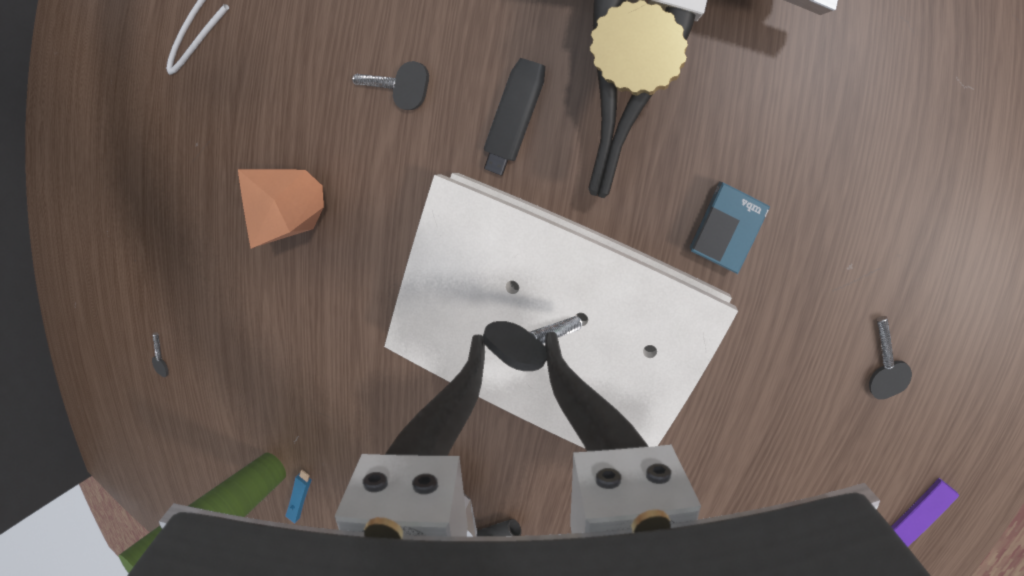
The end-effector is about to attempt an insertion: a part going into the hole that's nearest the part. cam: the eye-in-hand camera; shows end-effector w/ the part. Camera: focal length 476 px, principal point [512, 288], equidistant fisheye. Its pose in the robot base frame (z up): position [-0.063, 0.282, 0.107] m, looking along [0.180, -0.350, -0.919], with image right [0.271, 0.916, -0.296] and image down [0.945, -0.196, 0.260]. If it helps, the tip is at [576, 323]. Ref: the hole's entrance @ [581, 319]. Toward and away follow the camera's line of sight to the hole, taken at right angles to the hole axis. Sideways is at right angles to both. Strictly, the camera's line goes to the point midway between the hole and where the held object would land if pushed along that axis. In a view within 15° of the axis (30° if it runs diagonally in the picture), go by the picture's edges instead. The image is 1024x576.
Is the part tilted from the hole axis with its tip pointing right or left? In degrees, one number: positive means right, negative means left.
26
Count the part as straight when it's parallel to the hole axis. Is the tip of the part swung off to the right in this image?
Yes.
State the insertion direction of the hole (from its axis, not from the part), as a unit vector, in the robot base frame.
[0.00, 0.00, -1.00]
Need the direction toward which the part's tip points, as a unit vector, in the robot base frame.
[0.15, 0.44, -0.88]
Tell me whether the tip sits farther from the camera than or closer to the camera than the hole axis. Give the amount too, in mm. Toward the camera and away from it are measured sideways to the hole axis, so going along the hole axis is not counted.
closer, 2 mm
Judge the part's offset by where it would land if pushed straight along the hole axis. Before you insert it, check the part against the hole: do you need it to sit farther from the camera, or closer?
Farther
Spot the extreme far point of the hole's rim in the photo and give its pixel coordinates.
[578, 325]
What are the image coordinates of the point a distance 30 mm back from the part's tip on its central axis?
[513, 346]
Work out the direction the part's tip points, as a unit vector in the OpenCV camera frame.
[0.71, -0.17, 0.69]
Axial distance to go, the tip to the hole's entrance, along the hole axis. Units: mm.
11 mm
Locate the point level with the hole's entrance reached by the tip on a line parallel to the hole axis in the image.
[581, 313]
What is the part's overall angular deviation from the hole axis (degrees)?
28°
